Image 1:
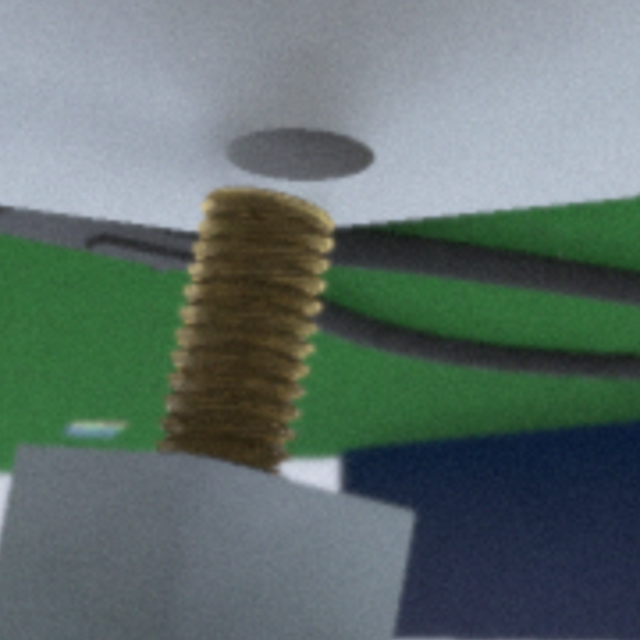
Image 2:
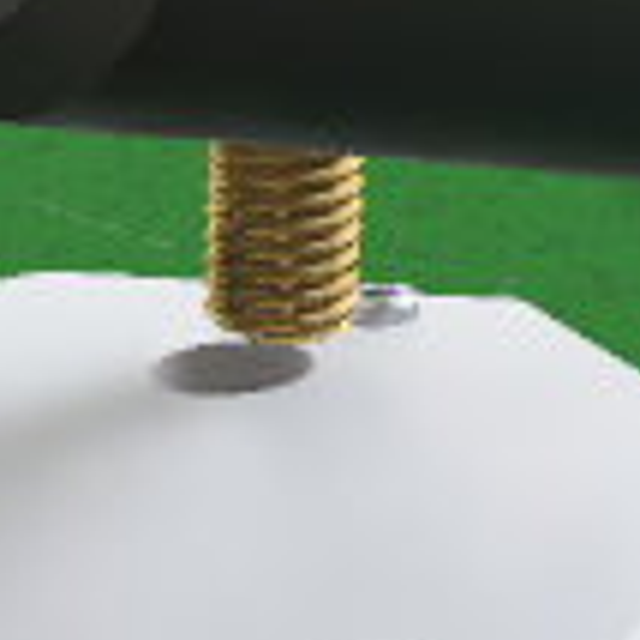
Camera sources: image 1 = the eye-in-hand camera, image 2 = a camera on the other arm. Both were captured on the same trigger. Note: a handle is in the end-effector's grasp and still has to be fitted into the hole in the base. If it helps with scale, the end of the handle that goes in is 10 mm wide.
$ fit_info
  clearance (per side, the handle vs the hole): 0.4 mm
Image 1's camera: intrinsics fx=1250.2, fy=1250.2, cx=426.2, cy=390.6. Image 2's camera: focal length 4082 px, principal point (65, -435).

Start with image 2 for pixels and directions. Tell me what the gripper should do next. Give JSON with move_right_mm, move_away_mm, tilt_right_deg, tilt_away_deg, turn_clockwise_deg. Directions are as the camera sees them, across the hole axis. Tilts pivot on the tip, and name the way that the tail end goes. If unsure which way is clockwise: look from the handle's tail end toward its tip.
{"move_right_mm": -3.4, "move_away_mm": -0.2, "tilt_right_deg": -6, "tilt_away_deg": 7, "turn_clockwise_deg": 0}
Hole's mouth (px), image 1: (300, 156)
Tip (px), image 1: (270, 209)
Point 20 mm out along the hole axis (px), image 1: (295, 432)
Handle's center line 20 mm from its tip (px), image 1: (218, 477)
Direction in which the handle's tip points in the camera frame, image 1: [0.16, -0.97, 0.18]
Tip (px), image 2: (280, 314)
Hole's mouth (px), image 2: (231, 367)
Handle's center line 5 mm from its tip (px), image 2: (282, 240)
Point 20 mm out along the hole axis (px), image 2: (206, 60)
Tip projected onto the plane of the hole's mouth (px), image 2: (284, 362)
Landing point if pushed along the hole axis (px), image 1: (271, 168)
